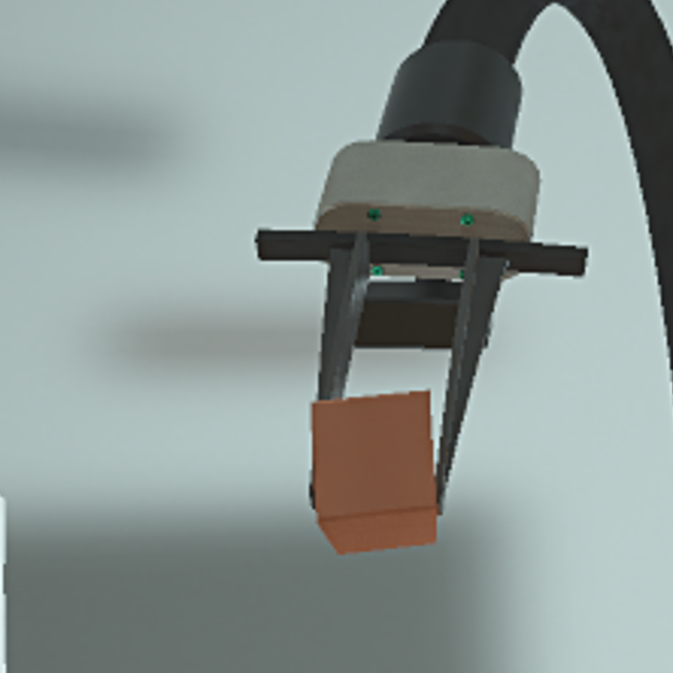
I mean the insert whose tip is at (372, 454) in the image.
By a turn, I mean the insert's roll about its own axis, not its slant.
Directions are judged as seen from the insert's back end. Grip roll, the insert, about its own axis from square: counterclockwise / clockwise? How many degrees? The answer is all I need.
clockwise, 9.3°
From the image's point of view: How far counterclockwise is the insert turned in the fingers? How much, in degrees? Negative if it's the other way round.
9.3
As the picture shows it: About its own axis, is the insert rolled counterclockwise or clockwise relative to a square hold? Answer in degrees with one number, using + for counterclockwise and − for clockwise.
9.3
